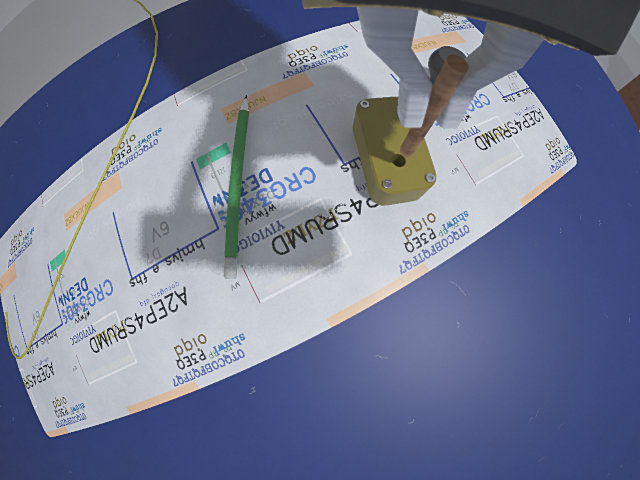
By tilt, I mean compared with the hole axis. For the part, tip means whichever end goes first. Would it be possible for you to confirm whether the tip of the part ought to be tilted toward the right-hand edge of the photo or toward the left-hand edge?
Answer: It ought to be tilted toward the left-hand edge.

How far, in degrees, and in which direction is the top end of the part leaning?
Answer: 2° to the left

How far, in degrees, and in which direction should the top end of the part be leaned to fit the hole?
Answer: 2° to the right

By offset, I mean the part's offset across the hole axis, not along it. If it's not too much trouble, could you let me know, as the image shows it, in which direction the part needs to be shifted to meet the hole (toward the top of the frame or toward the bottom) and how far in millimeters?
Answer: Toward the top of the frame, 1.4 mm

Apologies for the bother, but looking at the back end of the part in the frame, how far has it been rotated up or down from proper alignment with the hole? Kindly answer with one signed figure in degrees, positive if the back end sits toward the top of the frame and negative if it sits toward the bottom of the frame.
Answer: -3°

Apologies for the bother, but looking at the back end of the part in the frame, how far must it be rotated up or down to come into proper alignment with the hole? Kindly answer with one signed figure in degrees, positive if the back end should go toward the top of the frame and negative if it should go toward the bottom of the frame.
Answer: +3°
